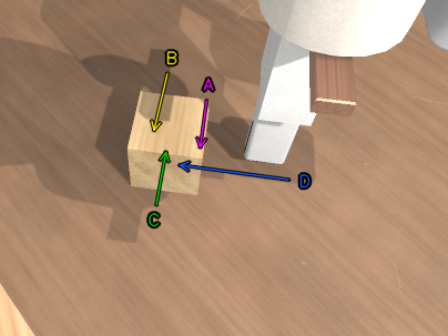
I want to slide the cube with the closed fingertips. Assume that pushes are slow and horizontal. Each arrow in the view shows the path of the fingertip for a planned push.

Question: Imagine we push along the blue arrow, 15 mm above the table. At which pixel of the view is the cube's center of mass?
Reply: (169, 144)

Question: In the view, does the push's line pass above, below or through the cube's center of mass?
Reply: Below it

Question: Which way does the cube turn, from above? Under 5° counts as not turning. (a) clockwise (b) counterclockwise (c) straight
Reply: a
